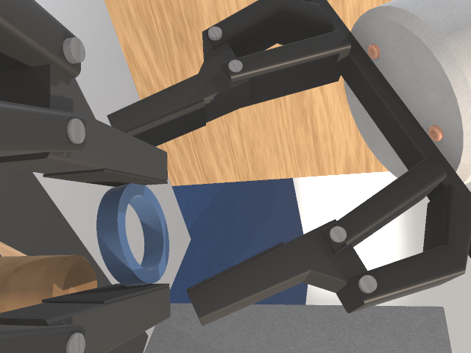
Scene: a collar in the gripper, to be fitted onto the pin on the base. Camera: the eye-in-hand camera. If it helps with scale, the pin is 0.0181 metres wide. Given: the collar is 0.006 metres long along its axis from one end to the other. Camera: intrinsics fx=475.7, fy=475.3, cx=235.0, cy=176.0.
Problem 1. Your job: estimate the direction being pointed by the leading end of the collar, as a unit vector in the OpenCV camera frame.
[-0.94, 0.22, 0.28]
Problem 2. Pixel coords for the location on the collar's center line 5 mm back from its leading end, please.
(142, 232)
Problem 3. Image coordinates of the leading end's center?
(125, 236)
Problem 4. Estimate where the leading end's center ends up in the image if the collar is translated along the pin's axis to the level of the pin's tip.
(87, 237)
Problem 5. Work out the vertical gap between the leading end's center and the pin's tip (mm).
11.7 mm
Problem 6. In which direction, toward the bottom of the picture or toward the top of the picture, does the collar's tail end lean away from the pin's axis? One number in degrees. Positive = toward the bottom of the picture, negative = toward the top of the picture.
-9
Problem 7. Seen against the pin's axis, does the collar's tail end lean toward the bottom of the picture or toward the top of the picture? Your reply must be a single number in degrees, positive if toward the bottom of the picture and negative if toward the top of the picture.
-9
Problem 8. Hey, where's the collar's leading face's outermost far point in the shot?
(149, 238)
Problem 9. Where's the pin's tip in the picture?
(81, 289)
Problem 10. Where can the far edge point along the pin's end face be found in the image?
(97, 288)
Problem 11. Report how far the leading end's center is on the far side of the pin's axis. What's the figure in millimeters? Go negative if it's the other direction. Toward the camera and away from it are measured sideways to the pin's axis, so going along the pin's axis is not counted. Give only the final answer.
+1.8
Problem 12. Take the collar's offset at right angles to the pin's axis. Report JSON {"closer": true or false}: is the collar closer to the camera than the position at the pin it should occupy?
{"closer": false}
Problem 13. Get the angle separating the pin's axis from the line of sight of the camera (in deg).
55°
